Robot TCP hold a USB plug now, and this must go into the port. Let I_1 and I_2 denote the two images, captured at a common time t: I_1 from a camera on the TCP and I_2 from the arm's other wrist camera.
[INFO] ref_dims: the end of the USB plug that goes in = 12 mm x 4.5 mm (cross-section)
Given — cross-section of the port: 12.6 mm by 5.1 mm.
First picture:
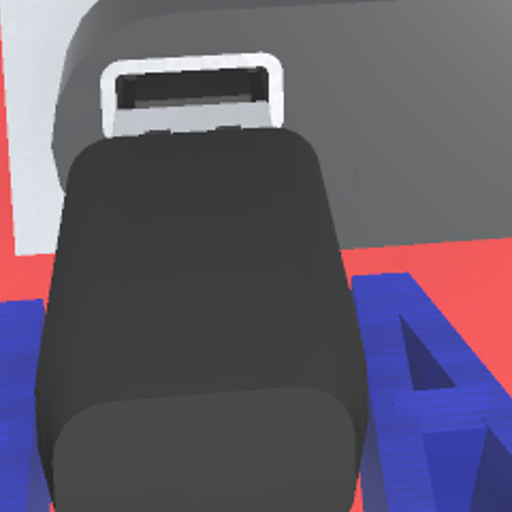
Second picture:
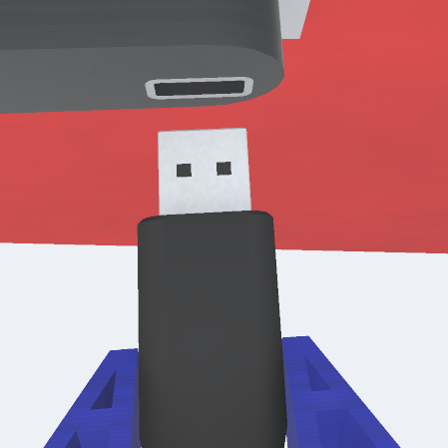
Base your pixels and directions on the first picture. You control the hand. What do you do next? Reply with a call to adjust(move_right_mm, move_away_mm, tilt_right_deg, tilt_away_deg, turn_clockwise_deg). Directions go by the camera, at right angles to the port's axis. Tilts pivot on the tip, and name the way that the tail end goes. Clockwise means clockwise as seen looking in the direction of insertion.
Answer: adjust(0.1, 0.0, 0, 1, 0)

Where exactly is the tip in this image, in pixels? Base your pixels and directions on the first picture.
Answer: (192, 131)

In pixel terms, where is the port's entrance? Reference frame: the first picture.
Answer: (193, 99)

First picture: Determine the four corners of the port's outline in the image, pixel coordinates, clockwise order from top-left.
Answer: (114, 74), (268, 65), (269, 123), (117, 132)

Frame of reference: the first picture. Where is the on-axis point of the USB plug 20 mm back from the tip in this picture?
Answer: (197, 250)

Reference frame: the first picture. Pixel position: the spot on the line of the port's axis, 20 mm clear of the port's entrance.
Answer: (197, 207)

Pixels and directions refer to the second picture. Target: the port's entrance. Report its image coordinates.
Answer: (199, 88)

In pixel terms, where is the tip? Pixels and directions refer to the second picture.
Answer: (202, 133)

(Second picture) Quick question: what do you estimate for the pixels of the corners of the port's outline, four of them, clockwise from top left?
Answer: (153, 82), (245, 79), (243, 93), (156, 96)

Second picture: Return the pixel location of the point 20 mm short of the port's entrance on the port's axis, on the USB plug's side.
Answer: (205, 228)

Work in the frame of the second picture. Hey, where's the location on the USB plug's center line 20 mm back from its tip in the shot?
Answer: (208, 280)

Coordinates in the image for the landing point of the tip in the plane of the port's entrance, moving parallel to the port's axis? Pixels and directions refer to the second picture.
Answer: (200, 88)

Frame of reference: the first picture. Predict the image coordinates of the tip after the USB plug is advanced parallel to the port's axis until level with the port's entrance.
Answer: (191, 99)

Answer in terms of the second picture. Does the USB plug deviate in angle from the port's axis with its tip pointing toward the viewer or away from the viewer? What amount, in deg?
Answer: 1° toward

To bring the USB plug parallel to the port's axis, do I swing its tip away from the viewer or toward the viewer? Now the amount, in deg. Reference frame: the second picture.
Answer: 1° away

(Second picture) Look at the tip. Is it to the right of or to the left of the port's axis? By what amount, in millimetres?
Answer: 0.1 mm right
